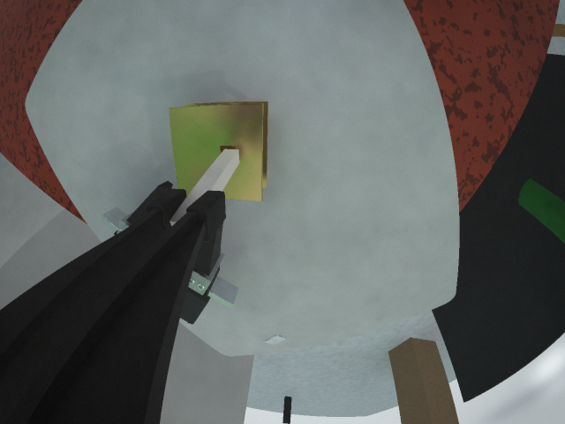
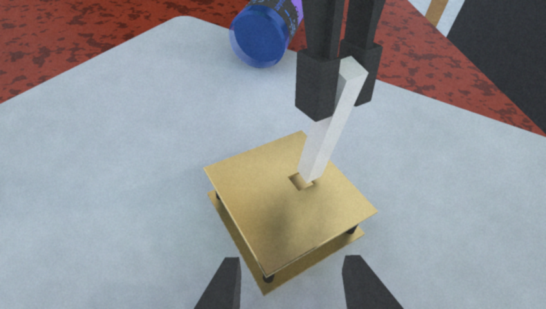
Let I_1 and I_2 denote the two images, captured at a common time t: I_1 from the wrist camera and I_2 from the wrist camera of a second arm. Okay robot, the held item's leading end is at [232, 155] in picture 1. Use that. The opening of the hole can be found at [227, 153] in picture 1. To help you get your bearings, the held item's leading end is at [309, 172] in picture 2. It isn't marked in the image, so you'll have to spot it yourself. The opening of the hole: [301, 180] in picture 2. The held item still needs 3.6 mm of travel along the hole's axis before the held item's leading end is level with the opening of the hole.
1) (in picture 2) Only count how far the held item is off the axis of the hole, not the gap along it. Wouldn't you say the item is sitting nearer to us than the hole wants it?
No

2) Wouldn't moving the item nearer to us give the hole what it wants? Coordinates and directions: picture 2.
Yes

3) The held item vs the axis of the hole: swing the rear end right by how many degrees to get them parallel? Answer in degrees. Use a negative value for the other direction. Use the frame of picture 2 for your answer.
-4

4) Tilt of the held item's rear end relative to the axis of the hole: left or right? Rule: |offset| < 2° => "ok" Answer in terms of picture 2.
right

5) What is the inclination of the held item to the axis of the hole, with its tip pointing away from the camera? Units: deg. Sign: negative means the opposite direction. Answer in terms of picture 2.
8

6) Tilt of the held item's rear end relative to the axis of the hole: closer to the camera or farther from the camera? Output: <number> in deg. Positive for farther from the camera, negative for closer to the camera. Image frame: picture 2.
-8
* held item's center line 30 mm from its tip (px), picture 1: [212, 183]
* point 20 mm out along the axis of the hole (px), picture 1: [216, 164]
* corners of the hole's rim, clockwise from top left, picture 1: [219, 145], [235, 146], [235, 161], [220, 160]
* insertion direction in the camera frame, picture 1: [0.06, -0.50, 0.86]
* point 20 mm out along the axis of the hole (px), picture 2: [307, 151]
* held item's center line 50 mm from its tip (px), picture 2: [337, 98]
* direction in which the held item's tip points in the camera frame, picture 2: [-0.09, 0.55, 0.83]
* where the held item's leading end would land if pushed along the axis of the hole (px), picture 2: [307, 177]
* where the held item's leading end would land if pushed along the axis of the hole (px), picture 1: [233, 154]
